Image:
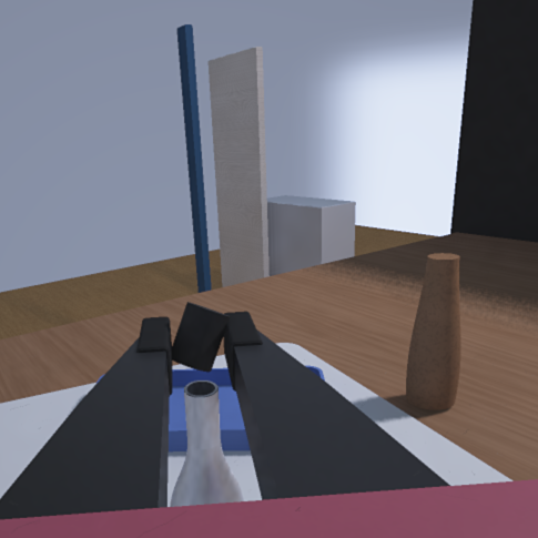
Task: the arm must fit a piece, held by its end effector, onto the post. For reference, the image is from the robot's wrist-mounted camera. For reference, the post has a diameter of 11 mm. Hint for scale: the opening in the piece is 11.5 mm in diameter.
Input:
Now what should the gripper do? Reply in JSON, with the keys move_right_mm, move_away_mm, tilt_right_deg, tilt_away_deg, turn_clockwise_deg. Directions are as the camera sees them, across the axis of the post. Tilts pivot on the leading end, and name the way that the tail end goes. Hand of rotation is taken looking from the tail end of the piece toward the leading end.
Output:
{"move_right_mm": 3.1, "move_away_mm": -0.8, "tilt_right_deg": -22, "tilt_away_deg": -19, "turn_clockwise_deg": 0}

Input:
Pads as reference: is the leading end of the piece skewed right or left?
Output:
Left
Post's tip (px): (201, 388)
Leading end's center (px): (189, 364)
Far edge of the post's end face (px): (200, 379)
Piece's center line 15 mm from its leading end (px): (205, 319)
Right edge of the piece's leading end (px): (210, 371)
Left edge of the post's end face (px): (183, 389)
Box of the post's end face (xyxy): [183, 379, 218, 397]
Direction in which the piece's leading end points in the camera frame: [-0.33, 0.94, 0.11]
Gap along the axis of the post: 0.0084 m
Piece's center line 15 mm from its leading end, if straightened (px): (186, 320)
